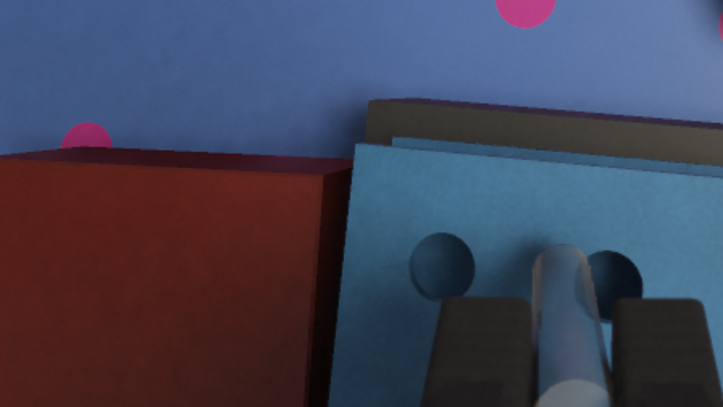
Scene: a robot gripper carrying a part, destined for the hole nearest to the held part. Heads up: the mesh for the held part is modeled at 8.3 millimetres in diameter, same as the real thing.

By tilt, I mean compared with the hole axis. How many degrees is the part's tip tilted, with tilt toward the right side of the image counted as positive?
-9°

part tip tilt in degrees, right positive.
-9

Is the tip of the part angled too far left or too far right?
Too far left

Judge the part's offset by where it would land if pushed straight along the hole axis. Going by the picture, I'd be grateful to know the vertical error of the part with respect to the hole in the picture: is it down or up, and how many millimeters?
Up, 4.0 mm

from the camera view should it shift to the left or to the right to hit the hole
to the right

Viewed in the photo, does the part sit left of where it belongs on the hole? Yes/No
Yes

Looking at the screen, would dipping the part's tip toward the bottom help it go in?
Yes

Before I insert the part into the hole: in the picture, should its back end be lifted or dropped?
Lifted

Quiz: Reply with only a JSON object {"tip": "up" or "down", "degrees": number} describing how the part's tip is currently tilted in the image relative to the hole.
{"tip": "up", "degrees": 7}
